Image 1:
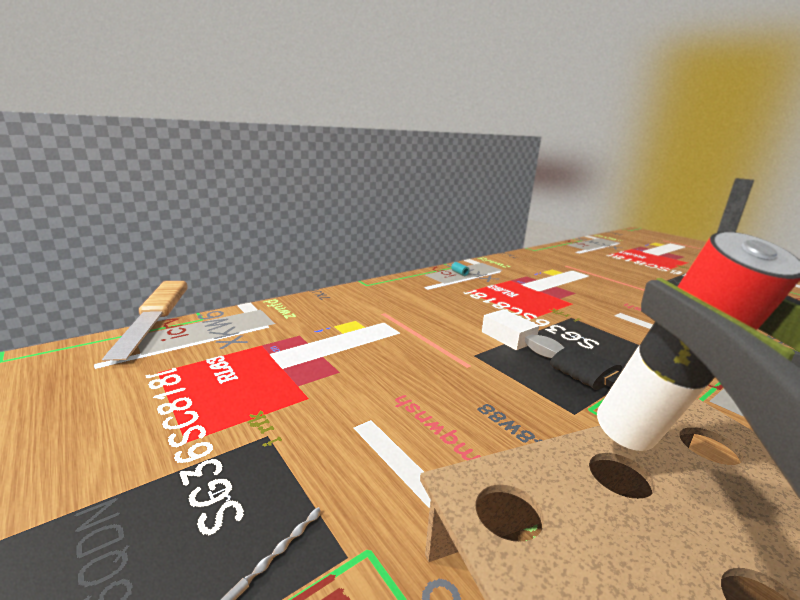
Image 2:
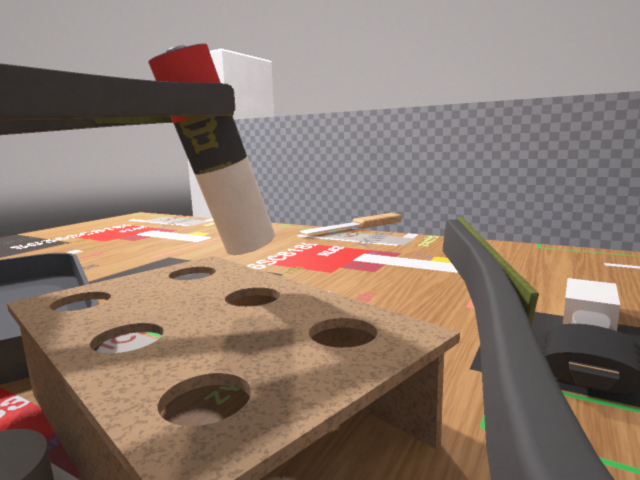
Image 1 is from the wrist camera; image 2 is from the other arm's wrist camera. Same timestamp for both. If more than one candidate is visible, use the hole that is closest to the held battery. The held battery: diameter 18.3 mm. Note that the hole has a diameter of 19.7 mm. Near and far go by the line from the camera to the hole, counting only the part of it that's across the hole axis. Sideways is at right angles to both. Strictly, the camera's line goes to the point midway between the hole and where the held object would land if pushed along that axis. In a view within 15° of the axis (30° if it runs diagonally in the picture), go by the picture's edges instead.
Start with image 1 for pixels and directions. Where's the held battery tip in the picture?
[626, 425]

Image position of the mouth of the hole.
[621, 474]

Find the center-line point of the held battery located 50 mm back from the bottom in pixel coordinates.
[717, 304]

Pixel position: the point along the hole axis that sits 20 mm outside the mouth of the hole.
[637, 425]

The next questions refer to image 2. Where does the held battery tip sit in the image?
[251, 243]

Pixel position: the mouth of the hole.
[252, 296]

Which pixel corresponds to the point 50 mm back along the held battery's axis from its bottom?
[196, 102]

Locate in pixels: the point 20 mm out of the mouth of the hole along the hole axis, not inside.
[248, 242]

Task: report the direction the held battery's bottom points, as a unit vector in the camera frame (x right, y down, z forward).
[0.28, 0.89, 0.37]

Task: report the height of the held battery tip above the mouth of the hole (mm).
18.9 mm

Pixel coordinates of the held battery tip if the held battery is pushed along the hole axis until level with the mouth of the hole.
[254, 293]

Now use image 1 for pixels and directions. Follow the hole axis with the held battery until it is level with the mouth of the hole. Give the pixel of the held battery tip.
[612, 471]

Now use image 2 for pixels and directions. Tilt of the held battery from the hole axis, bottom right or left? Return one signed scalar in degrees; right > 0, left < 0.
16.0

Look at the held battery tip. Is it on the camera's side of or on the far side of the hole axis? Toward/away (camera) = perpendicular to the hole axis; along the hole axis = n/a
Far side

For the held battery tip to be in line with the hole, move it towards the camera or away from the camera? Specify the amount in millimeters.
Towards, 2.6 mm

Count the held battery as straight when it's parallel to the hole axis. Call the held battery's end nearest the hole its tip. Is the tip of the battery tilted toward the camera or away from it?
away

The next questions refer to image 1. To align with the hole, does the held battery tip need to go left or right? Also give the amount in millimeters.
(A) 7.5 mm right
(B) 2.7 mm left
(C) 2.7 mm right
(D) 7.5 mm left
C

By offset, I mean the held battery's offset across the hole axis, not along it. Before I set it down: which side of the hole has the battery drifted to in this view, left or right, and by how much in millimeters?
Left, 2.7 millimeters
